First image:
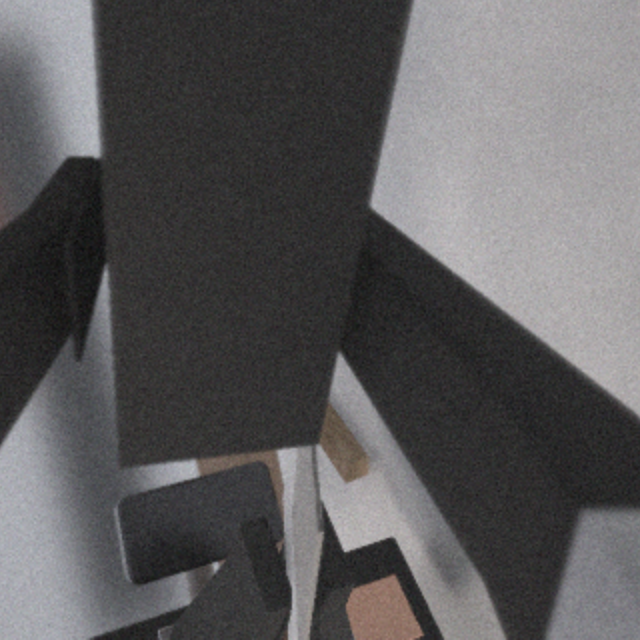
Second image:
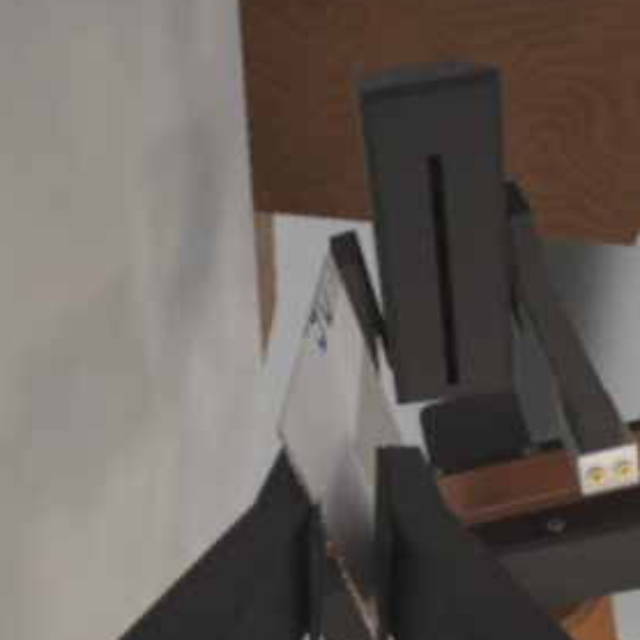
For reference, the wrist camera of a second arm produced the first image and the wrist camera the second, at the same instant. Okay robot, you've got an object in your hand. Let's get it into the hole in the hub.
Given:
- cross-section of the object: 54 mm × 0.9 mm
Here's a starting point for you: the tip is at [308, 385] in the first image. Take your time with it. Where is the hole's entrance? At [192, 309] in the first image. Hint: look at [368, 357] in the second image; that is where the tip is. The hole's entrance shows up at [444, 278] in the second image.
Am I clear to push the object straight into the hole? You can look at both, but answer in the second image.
Not yet. Tilt the object's back end 3° to the right, pivoting on its tip. Roll it 13° clockwise, as seen from its back end. Move the object 21.8 mm to the right and 11.6 mm toward the viewer. Then slide it straight in.

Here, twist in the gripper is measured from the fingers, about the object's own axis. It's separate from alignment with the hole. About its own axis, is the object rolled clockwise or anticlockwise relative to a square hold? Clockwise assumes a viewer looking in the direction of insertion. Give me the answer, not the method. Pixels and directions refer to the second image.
anticlockwise
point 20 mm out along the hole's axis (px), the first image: [190, 377]
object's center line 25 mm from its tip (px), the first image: [301, 462]
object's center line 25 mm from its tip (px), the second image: [365, 402]
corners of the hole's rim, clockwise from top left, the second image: [427, 156], [440, 154], [459, 383], [447, 385]
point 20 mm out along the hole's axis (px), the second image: [455, 304]
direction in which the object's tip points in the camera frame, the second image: [0.07, -0.49, 0.87]
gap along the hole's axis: 8.3 mm
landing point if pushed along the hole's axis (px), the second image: [367, 344]
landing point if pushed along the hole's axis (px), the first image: [314, 355]

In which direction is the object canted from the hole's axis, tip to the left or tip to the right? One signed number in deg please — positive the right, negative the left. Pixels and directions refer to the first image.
-3
